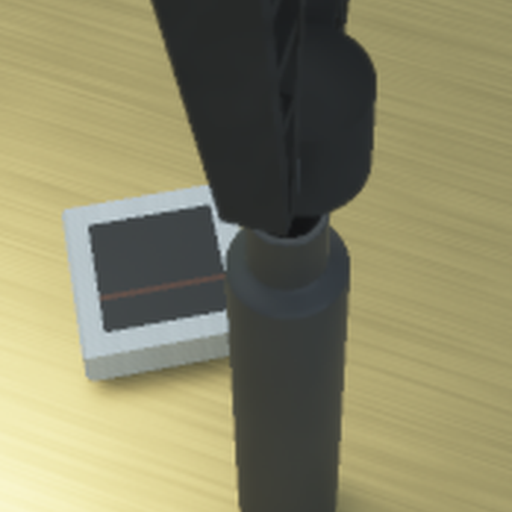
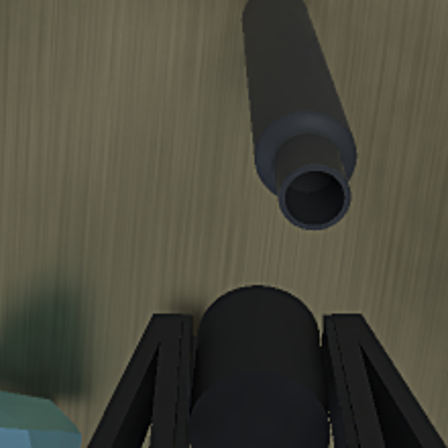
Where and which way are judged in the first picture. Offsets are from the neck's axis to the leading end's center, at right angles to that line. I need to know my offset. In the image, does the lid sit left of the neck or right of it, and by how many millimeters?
Right of it, 2 mm
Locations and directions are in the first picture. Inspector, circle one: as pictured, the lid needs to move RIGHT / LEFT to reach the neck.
Left
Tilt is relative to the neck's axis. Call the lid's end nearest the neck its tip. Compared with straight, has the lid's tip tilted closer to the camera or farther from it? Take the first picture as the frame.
Farther from the camera.
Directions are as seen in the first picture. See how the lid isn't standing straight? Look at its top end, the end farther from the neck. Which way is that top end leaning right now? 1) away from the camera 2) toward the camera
2
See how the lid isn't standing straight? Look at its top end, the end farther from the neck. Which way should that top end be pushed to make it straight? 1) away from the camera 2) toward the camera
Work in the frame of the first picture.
1
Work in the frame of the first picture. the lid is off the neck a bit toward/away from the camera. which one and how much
toward, 12 mm
